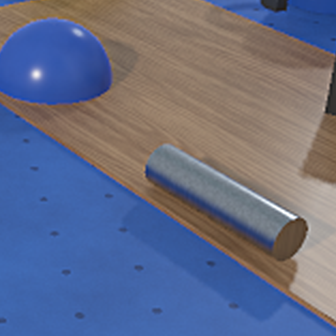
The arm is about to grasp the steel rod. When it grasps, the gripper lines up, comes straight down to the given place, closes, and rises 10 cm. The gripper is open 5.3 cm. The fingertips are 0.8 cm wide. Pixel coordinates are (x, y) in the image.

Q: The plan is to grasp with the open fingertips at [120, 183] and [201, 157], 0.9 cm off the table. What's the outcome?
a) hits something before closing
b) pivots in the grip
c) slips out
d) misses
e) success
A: e
